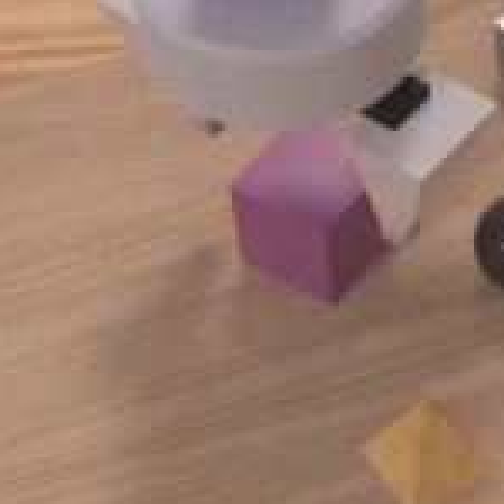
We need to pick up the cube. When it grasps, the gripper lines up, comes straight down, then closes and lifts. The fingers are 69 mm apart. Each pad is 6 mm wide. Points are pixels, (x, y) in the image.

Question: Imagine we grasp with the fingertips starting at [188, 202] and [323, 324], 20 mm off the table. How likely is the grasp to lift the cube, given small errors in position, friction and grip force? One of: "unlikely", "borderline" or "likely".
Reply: unlikely
